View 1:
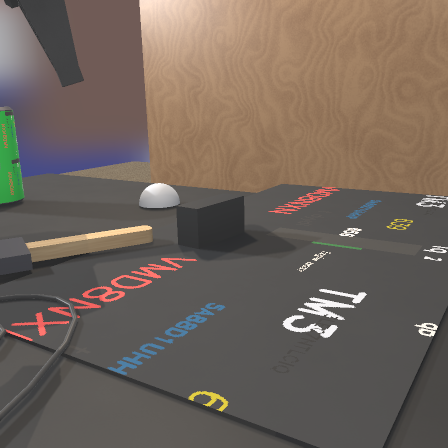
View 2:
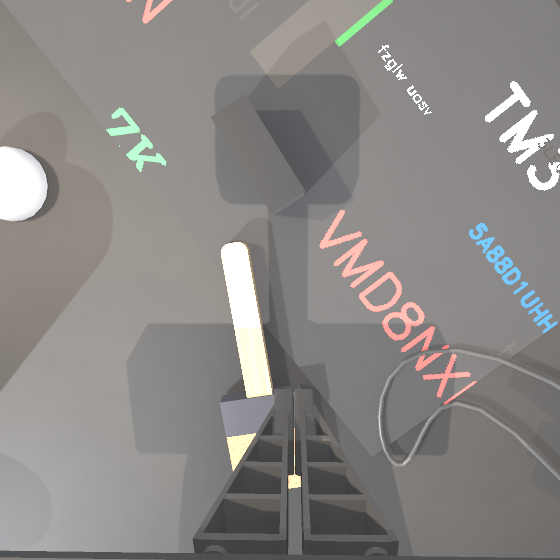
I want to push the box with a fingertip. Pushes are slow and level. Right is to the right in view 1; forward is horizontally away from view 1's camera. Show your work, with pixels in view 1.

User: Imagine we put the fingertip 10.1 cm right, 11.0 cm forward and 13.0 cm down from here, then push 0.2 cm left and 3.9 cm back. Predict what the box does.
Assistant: Center of mass: (212, 219)
Path: (215, 215) to (213, 225)
The line of the push goes through the center of mass.
The fingertip meets that side 54° from head-on, so it slides along it, and the force ends up left of the center of mass.
That turns it clockwise.
Answer: It slides, and turns clockwise by about 25° (seen from above).
